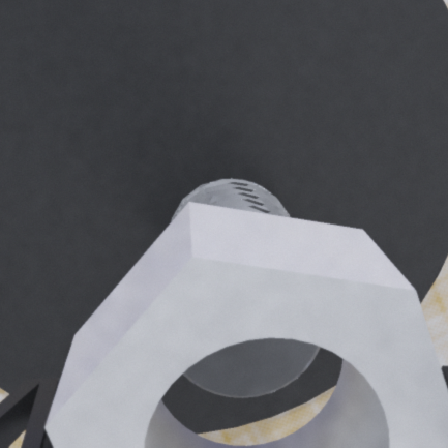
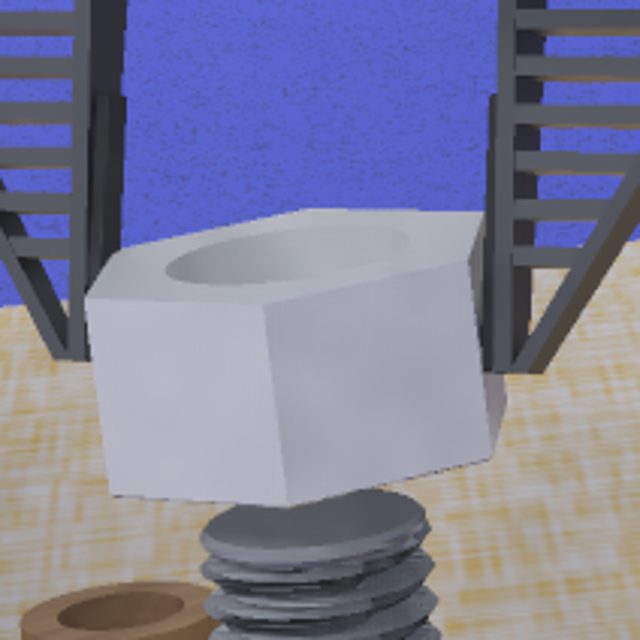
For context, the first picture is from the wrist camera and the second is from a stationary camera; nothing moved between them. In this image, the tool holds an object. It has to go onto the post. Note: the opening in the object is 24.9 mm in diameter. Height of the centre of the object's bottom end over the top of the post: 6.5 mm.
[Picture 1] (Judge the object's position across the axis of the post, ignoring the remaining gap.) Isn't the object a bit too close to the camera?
No
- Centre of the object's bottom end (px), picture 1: (248, 357)
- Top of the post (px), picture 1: (244, 323)
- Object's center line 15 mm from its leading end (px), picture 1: (261, 423)
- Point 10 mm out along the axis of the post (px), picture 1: (249, 358)
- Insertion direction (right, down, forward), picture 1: [-0.06, -0.17, 0.98]
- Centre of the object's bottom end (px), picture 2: (312, 450)
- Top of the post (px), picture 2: (312, 517)
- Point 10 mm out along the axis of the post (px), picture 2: (302, 421)
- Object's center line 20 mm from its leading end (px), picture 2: (287, 258)
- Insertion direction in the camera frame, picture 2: [0.10, 0.99, 0.13]
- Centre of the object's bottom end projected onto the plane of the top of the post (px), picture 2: (318, 512)
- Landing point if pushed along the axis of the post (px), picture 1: (244, 334)
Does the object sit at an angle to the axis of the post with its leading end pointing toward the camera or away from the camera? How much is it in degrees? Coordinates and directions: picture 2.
Toward, 1°
